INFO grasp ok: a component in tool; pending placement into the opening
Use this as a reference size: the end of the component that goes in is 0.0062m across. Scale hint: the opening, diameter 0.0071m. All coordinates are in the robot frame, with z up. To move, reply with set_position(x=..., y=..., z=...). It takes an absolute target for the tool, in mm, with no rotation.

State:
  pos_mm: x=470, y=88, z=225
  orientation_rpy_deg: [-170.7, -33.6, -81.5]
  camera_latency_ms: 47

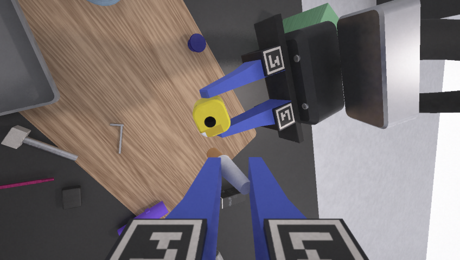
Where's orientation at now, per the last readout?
[-170.7, -33.6, -81.5]
